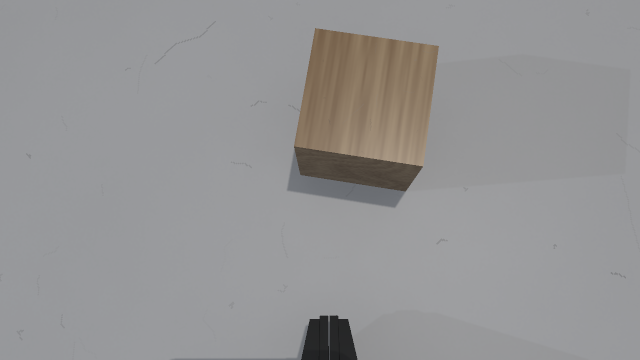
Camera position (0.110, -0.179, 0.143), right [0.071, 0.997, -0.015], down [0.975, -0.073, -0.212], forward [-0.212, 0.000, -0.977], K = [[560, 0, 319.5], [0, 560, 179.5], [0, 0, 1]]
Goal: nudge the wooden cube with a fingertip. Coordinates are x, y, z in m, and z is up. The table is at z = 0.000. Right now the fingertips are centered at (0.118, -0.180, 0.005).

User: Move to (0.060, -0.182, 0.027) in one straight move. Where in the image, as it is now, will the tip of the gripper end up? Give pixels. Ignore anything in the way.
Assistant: (299, 73)

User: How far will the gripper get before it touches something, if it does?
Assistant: About 0.038 m
